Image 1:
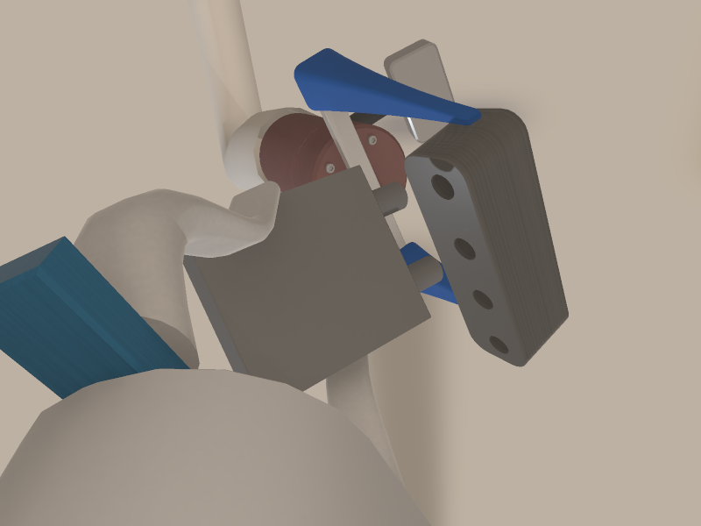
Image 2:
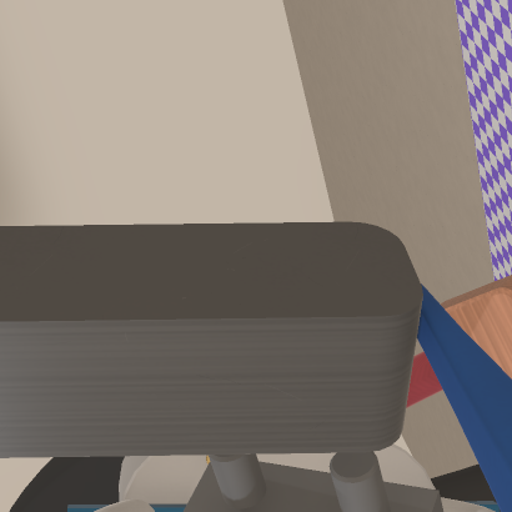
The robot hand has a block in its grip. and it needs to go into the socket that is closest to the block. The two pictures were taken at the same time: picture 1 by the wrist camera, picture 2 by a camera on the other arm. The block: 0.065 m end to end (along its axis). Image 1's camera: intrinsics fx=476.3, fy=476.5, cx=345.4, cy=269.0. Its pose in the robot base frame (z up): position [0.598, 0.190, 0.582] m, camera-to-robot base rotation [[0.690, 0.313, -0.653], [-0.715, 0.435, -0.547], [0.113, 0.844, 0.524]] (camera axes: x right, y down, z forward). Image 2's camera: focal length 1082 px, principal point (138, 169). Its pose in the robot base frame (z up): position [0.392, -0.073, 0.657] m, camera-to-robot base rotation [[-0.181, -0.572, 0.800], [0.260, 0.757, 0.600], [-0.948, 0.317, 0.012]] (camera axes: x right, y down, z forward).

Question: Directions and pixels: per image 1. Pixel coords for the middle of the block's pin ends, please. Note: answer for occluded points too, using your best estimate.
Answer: (417, 231)

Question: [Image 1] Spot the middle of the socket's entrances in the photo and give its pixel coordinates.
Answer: (454, 219)

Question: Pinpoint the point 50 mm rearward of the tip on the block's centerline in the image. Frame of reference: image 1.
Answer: (271, 298)

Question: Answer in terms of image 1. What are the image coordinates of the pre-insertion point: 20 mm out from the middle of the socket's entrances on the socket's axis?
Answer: (410, 257)

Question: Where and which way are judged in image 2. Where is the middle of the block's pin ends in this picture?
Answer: (288, 451)

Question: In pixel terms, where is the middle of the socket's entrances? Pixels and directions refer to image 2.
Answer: (261, 390)

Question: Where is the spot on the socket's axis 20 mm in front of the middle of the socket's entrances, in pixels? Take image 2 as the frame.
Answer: (255, 474)

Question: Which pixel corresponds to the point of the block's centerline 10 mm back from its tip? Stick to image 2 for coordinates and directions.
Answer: (300, 490)

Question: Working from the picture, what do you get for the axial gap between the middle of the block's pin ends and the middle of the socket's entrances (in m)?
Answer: 0.014 m

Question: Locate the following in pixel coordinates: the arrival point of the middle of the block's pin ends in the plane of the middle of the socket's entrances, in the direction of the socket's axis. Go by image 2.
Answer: (293, 392)

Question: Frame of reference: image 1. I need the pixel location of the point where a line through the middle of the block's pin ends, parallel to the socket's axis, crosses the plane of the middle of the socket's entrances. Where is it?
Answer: (447, 204)

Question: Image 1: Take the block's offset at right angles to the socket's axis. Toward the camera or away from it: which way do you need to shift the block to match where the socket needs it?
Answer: Away

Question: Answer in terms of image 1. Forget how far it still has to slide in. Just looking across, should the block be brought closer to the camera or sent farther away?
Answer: farther away

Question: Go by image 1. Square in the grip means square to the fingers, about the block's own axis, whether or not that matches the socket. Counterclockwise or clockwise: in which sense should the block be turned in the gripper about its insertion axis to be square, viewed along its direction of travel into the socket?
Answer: Clockwise

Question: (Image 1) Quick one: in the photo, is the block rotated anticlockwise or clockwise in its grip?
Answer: It's rotated anticlockwise in its grip.

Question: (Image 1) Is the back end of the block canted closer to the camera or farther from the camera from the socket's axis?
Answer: Closer

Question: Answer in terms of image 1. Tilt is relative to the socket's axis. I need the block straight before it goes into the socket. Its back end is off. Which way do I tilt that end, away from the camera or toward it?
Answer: Away from the camera.

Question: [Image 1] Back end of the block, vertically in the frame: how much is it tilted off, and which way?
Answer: 13°, up

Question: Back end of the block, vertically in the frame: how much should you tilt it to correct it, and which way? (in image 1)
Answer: 13°, down

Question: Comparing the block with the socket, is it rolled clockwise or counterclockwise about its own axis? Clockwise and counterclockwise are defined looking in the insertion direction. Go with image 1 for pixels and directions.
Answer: Counterclockwise

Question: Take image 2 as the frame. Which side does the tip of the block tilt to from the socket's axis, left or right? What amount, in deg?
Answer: Left, 16°

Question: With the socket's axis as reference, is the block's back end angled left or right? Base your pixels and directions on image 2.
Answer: Right

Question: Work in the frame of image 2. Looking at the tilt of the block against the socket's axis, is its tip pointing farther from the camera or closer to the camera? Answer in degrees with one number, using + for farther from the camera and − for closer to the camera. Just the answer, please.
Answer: -3

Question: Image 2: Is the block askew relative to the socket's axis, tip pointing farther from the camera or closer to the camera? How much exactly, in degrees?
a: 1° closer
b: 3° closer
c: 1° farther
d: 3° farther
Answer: b
